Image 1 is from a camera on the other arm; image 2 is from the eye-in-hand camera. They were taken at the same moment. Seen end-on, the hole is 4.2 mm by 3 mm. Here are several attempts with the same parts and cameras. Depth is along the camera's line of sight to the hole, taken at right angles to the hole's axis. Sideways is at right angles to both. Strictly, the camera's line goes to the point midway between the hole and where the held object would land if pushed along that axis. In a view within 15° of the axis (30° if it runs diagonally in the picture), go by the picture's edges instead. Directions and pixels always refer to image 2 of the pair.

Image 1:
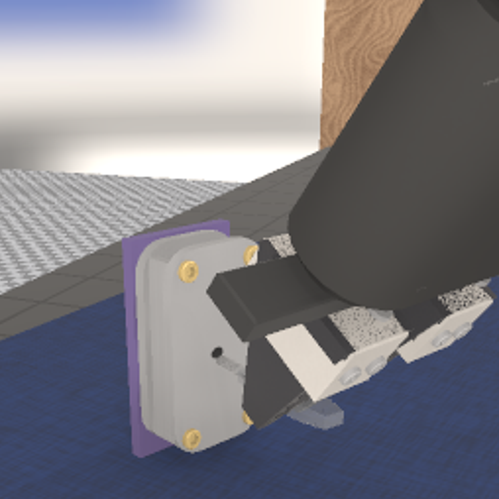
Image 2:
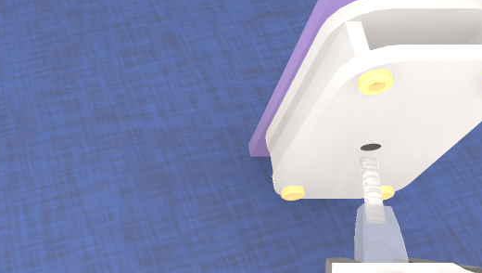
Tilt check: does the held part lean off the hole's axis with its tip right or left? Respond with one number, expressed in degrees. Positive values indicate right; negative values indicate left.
6
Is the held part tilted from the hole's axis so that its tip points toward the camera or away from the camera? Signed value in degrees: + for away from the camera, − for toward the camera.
4
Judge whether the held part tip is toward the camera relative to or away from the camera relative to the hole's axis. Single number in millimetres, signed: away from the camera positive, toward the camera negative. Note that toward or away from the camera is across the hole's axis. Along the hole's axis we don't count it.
1.1
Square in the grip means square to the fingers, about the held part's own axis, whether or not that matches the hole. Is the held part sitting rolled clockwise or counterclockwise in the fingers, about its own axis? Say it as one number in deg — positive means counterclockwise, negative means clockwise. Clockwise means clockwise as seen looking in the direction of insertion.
0
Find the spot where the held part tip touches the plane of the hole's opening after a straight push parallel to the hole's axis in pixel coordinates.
[366, 150]

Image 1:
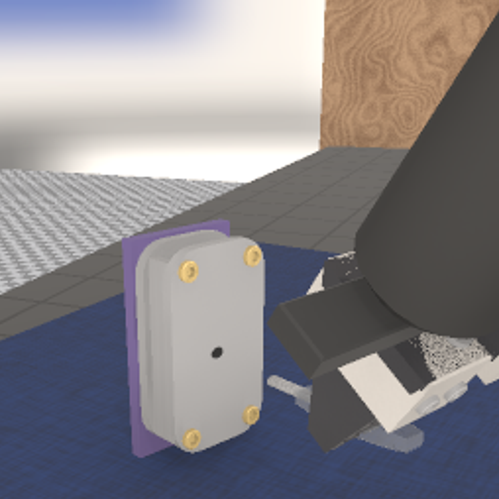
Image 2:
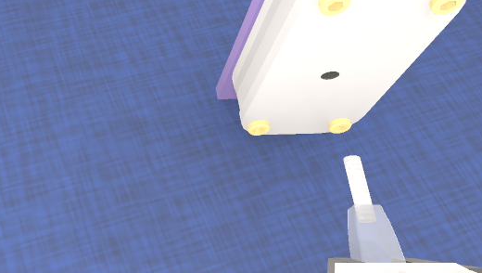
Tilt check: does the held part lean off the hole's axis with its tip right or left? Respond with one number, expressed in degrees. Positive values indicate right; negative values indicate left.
2
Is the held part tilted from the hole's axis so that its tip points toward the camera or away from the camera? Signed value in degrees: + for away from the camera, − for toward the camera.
3
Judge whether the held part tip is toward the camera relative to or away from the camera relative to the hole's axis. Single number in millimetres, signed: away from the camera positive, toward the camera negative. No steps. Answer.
1.3
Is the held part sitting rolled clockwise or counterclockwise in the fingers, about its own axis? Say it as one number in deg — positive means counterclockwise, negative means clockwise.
-3
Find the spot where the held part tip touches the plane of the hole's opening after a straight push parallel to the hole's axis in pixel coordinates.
[327, 79]

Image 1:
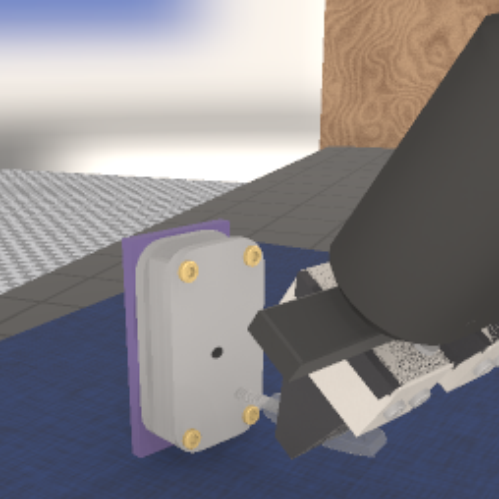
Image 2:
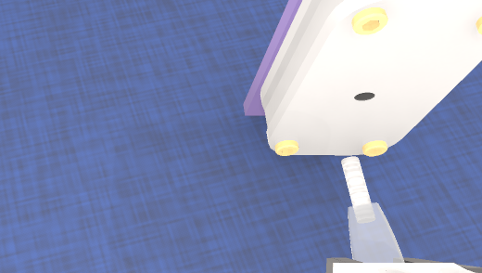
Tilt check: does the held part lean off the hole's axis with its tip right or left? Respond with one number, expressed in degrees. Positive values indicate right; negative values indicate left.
-1
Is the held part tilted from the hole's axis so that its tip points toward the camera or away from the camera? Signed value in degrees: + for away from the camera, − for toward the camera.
3
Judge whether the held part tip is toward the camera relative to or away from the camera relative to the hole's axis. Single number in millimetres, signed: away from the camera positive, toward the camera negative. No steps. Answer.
5.0
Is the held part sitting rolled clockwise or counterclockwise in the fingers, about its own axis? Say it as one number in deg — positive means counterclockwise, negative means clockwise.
23
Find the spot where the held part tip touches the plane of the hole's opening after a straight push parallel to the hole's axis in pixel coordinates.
[338, 113]
